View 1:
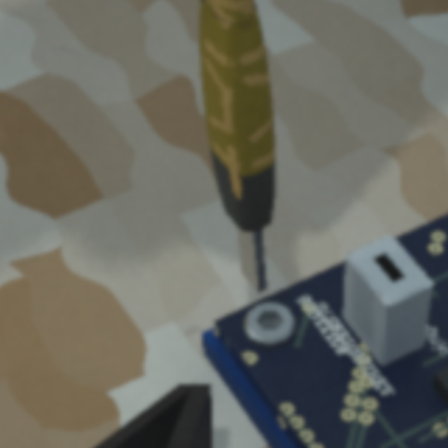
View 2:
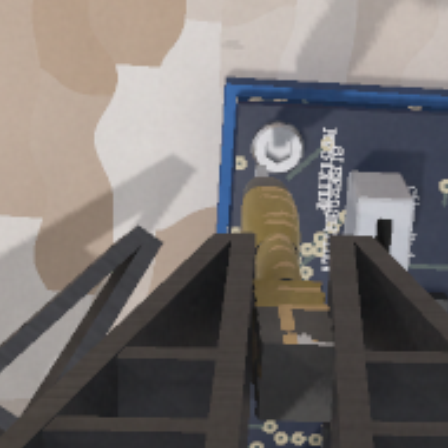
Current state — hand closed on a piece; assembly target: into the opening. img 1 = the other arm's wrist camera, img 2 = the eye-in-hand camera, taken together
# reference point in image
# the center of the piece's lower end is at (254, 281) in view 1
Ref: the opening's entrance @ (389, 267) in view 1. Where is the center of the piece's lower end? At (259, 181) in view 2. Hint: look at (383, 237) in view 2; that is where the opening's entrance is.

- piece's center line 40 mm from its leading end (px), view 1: (228, 3)
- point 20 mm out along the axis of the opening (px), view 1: (399, 149)
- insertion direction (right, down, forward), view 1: [-0.03, 0.56, 0.83]
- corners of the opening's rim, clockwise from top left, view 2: (377, 219), (392, 219), (389, 256), (374, 255)
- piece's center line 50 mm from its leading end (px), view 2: (281, 296)
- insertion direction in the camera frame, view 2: [-0.06, -0.31, 0.95]
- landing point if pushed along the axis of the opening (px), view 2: (259, 180)
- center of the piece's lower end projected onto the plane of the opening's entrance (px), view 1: (254, 283)
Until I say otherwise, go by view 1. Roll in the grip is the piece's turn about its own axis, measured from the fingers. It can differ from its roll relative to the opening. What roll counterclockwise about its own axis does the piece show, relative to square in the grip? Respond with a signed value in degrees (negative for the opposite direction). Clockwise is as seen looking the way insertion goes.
-2
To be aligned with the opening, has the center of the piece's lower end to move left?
no
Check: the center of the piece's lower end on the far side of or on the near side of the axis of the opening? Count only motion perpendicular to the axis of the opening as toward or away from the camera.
near side
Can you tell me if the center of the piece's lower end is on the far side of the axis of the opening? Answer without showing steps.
no
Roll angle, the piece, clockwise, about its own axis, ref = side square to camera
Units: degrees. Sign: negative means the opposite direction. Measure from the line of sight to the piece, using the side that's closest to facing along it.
-27
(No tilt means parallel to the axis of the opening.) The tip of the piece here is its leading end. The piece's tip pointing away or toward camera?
toward
